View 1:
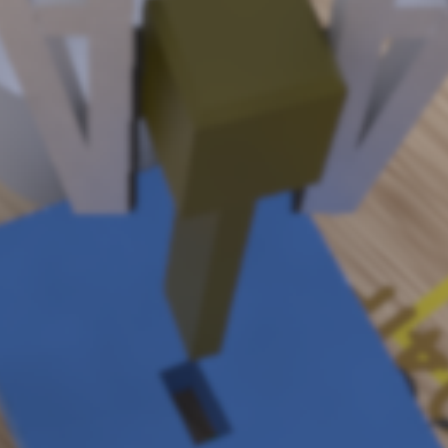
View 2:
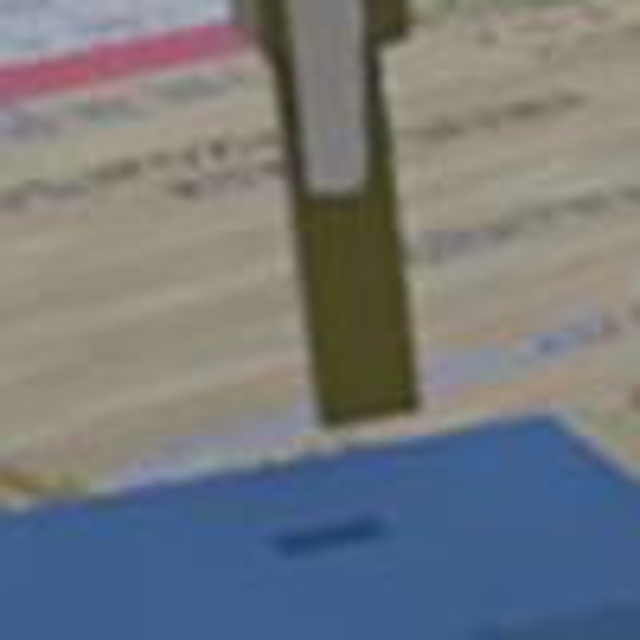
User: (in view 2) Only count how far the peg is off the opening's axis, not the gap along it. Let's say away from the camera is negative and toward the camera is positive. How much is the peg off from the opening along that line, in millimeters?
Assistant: -0.7 mm
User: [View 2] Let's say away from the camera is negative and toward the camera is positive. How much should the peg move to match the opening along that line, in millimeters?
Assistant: +0.7 mm
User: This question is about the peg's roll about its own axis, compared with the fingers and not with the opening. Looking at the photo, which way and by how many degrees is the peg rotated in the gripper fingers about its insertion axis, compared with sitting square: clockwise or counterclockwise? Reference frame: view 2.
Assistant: counterclockwise, 18°
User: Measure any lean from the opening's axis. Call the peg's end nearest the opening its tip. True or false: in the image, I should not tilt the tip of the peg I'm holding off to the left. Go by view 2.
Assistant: False
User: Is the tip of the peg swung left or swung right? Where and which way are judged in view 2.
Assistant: It's swung right.
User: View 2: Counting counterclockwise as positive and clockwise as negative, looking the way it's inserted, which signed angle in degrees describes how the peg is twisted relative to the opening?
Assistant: -6°
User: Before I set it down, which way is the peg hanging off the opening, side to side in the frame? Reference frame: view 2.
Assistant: Right
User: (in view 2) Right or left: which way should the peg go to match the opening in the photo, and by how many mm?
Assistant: Left, 3.9 mm
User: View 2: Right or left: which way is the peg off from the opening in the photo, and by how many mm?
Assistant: Right, 3.9 mm
